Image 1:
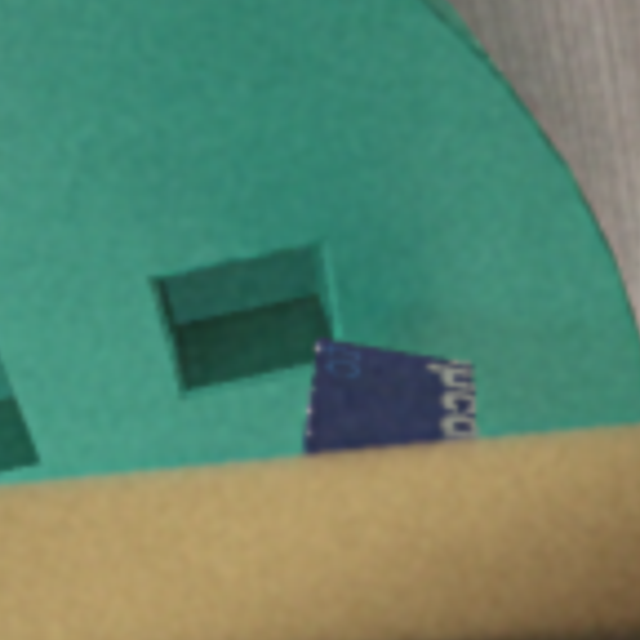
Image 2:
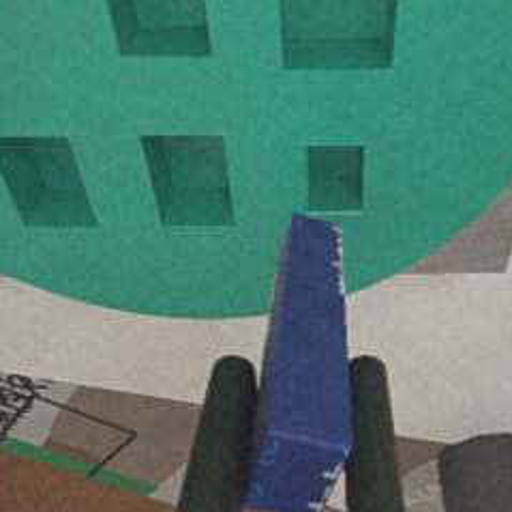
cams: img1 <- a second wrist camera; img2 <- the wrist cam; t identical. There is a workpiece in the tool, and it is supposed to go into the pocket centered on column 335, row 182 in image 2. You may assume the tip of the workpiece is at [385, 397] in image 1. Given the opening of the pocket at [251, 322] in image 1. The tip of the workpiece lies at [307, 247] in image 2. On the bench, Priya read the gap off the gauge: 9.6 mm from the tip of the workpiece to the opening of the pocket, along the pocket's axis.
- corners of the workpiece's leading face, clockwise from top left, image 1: [322, 339], [467, 364], [445, 451], [308, 428]
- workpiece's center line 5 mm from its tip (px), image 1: [385, 422]
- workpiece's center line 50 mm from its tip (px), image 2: [300, 376]
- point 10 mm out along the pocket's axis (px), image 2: [336, 206]
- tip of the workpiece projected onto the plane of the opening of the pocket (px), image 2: [307, 224]
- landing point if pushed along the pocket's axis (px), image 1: [371, 356]

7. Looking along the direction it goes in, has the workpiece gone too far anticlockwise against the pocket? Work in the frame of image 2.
No

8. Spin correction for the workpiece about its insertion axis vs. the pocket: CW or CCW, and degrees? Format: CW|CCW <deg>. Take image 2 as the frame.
CCW 17

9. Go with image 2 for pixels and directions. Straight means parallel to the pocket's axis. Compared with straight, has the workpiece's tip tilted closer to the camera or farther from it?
Farther from the camera.

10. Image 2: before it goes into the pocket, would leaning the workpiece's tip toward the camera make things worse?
no

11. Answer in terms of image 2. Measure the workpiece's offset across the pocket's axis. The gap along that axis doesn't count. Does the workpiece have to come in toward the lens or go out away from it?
in

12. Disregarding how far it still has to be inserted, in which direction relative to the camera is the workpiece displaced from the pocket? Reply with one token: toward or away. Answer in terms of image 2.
away

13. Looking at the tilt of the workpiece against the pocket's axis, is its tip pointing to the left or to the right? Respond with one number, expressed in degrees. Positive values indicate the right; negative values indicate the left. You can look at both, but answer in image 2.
+1

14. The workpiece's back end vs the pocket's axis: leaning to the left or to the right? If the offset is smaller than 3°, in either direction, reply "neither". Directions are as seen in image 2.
neither

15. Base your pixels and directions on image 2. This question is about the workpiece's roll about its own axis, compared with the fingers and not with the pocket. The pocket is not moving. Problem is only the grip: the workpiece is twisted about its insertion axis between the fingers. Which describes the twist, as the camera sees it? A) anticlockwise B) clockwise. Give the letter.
B

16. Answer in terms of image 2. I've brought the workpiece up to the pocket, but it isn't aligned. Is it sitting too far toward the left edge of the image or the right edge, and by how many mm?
The left edge, 7.4 mm
